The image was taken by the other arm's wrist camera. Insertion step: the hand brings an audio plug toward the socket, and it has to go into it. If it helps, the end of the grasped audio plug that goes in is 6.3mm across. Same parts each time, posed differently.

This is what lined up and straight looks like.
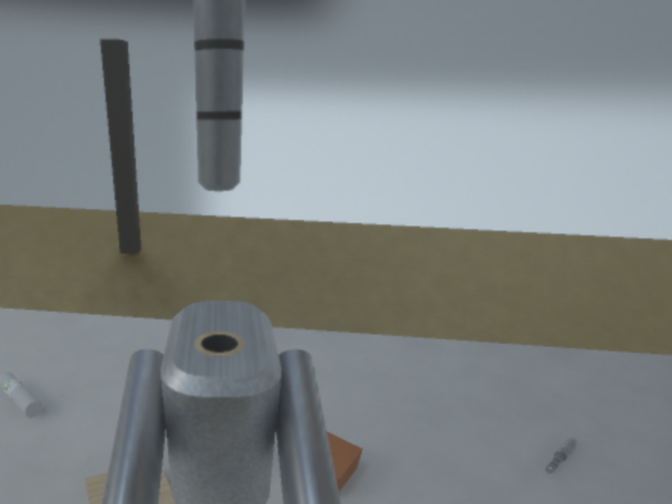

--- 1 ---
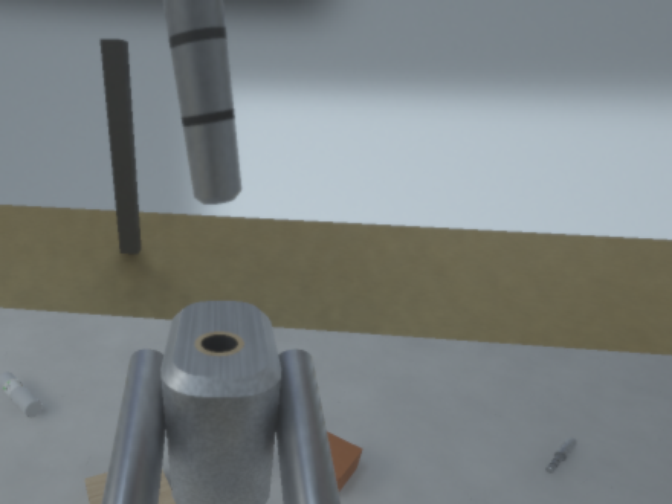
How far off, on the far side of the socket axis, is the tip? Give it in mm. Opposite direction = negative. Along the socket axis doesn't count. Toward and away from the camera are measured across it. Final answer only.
-9
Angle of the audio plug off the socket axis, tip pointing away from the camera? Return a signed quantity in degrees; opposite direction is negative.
-0.1
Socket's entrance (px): (219, 343)

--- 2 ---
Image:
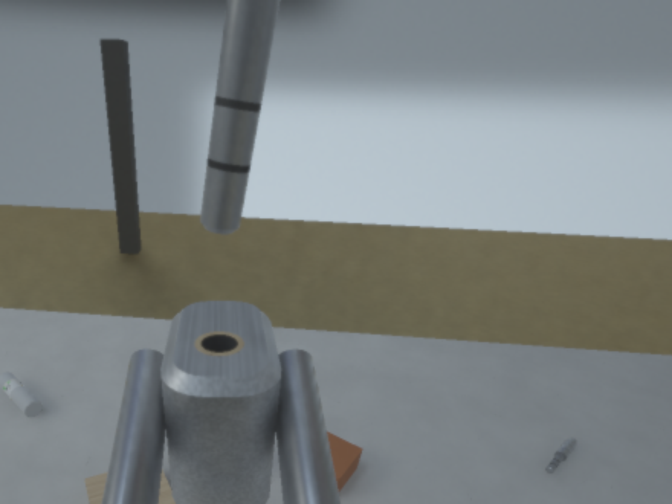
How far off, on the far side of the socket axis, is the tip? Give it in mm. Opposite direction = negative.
0
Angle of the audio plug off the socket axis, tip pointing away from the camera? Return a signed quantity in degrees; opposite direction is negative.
1.9
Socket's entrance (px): (219, 343)

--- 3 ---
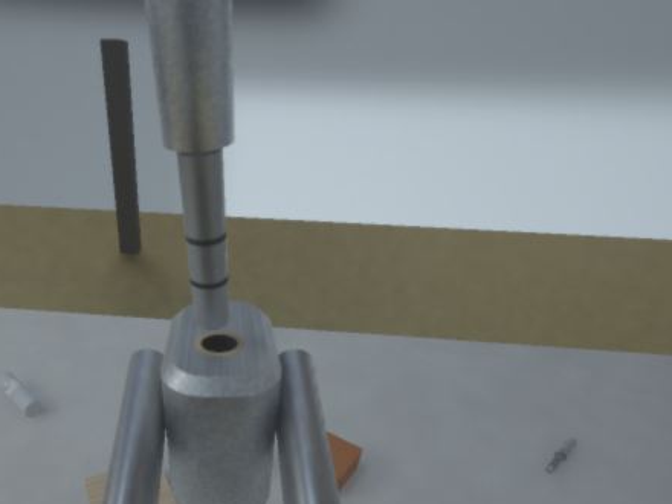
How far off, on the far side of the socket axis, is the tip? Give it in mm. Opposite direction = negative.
1
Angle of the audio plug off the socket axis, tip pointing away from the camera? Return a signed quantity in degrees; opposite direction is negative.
9.5
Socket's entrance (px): (219, 343)

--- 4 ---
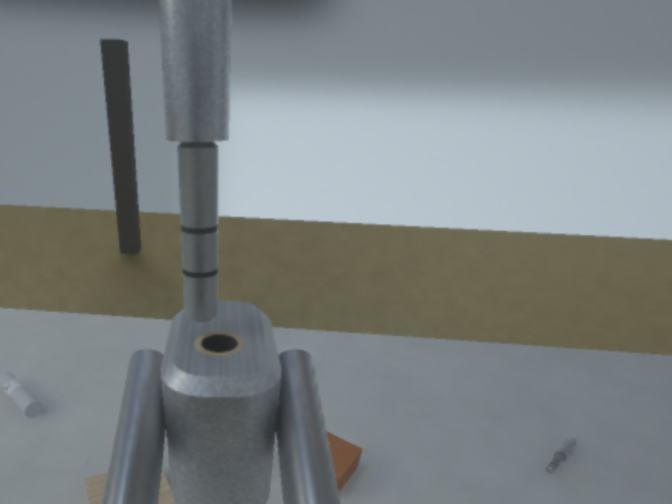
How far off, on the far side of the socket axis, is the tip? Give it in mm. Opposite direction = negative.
5
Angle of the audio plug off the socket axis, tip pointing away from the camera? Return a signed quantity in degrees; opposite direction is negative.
-0.4
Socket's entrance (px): (219, 343)

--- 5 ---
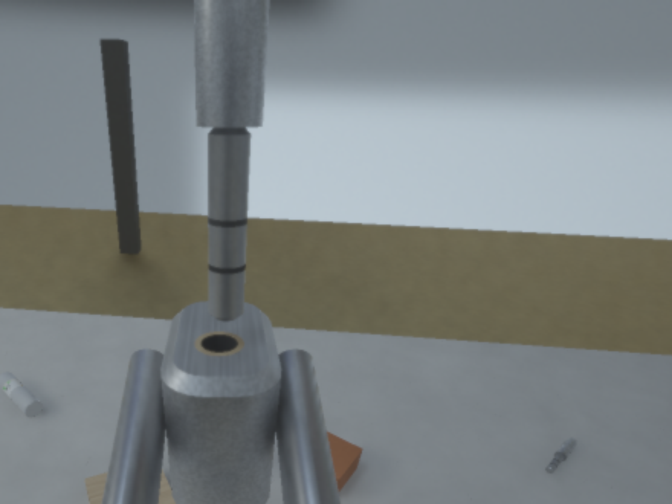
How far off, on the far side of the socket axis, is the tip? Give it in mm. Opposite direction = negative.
2
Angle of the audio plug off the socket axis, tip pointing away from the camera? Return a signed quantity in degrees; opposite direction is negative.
-1.3
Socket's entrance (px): (219, 343)

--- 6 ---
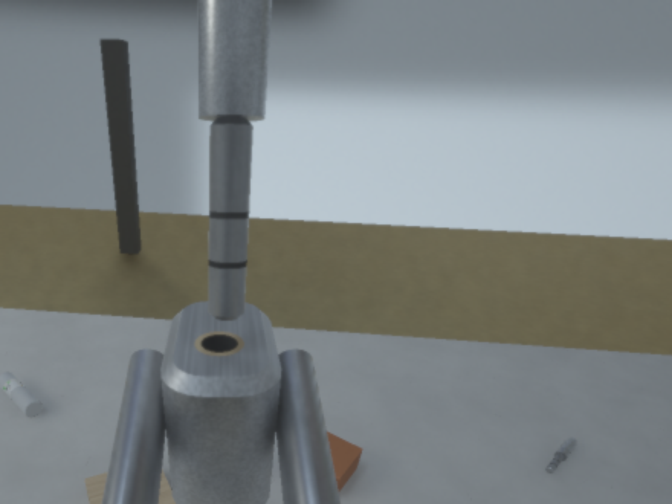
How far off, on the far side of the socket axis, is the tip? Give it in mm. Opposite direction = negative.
-1
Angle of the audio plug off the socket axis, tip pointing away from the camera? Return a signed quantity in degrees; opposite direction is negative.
-7.5
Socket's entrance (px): (219, 343)

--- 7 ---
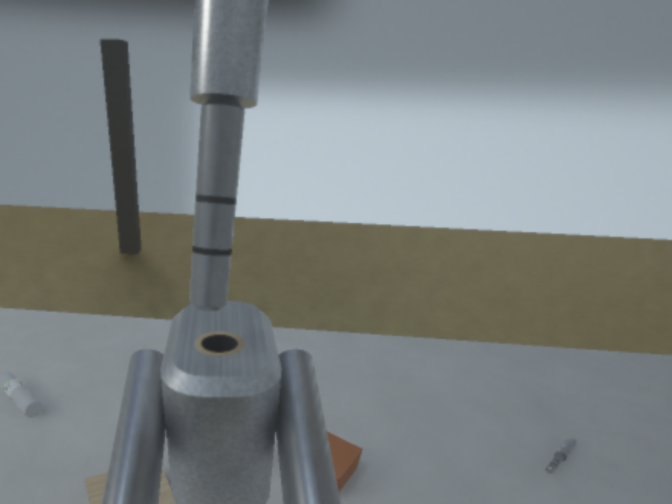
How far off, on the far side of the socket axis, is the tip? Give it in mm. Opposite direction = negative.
-3
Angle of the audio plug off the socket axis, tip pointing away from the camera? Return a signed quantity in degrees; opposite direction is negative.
-10.9
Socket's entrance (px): (219, 343)
